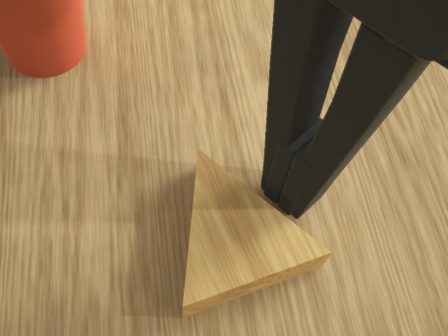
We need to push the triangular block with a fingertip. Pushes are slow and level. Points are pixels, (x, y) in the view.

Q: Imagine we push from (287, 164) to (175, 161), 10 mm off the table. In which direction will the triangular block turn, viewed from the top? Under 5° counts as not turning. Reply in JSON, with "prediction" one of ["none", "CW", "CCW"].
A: {"prediction": "CCW"}
